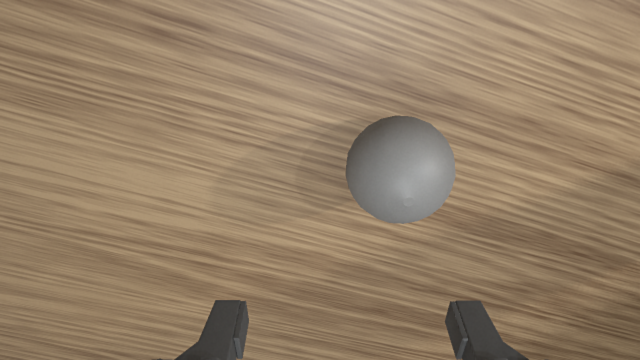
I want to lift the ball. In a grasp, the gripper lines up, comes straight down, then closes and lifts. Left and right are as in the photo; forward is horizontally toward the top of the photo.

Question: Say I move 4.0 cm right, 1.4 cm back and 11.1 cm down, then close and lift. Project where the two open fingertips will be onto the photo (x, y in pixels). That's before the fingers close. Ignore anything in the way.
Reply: [341, 176] and [460, 177]

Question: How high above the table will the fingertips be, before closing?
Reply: 3.7 cm

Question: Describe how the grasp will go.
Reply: It's held firmly, and lifts cleanly.

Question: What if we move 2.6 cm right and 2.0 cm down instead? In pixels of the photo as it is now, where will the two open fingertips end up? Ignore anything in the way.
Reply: [317, 269] and [496, 269]

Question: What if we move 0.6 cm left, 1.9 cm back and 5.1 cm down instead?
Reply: [255, 250] and [401, 250]

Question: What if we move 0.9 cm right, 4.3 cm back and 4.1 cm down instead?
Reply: [285, 298] and [428, 298]

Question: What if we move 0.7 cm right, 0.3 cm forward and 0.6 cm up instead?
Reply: [265, 320] and [473, 320]

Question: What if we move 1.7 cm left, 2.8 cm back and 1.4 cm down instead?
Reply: [219, 325] and [387, 326]

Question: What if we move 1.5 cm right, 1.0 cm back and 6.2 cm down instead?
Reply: [298, 222] and [441, 222]

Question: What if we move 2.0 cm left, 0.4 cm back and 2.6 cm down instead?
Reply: [210, 267] and [382, 267]

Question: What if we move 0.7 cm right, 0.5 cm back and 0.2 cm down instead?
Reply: [268, 315] and [461, 315]
